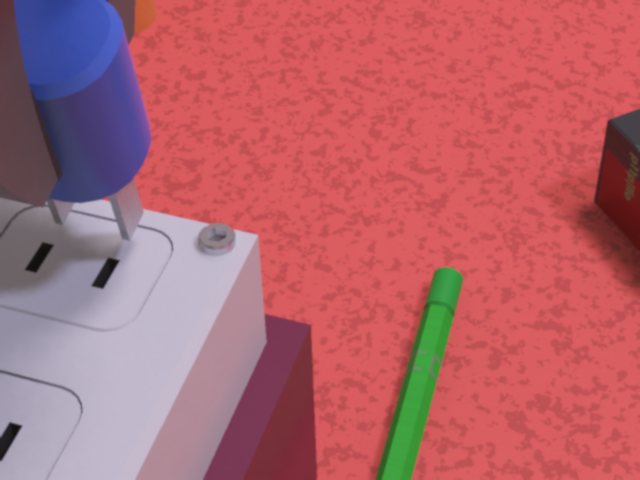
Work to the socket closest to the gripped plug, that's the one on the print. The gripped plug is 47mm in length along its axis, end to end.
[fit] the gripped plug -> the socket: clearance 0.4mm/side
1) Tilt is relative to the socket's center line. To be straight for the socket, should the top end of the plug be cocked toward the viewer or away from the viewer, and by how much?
Away from the viewer, 8.5°
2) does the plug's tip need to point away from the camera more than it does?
no
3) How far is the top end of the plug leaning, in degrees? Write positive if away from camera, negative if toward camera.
-8.5°
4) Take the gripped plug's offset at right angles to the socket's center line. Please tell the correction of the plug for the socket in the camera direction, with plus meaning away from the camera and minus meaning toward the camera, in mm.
-4.6 mm
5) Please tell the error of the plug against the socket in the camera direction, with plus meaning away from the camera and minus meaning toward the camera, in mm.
+4.6 mm
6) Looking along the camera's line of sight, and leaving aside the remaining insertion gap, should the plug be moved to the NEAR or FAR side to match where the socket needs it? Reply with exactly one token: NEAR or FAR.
NEAR
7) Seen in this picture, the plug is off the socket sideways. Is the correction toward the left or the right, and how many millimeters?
Toward the left, 6.2 mm
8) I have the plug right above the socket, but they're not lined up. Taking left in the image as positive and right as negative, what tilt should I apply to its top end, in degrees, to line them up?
-5.0°
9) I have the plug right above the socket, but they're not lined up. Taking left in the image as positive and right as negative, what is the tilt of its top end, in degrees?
5.0°
